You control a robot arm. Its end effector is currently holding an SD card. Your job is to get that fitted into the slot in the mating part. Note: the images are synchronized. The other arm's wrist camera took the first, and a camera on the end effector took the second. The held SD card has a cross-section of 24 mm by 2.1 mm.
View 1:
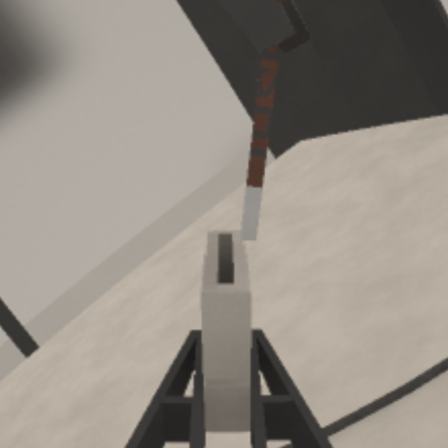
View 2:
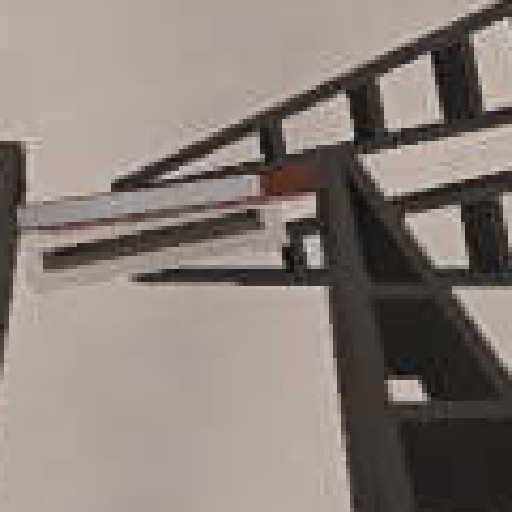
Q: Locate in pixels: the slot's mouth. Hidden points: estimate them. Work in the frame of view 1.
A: (225, 255)

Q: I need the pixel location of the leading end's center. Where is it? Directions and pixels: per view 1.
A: (249, 217)

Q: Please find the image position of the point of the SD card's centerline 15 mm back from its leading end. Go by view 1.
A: (261, 115)

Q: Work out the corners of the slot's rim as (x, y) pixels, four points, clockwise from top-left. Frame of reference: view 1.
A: (218, 233), (232, 233), (234, 283), (217, 284)

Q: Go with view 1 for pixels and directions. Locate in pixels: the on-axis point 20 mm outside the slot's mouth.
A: (224, 126)

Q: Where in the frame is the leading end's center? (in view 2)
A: (177, 207)

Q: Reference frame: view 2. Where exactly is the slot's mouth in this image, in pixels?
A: (152, 240)

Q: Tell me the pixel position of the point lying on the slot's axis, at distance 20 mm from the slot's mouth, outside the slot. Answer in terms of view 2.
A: (148, 264)

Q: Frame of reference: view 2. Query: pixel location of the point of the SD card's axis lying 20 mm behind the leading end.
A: (172, 201)

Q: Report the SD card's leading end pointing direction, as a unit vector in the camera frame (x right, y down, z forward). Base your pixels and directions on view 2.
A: [-0.01, 0.06, 1.00]

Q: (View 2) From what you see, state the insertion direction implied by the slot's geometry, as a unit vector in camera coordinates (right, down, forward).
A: [-0.04, -0.04, 1.00]

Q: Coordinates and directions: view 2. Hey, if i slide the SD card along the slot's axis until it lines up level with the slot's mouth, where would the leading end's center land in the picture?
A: (177, 201)

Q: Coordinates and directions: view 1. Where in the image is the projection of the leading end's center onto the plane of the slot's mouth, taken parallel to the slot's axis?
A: (249, 262)

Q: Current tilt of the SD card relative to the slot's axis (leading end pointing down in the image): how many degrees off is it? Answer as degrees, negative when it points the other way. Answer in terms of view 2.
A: 6

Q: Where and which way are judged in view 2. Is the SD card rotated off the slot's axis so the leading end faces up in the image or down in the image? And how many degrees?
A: 6° down

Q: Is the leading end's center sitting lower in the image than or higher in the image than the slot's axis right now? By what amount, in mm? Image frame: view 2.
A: 4.2 mm higher

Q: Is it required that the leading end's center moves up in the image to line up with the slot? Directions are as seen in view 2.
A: No

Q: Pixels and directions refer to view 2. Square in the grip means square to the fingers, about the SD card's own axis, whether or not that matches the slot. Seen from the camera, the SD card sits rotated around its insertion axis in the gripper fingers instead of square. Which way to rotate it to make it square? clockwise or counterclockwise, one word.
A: clockwise

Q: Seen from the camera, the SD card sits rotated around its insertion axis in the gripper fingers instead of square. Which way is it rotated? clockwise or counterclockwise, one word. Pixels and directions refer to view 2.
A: counterclockwise
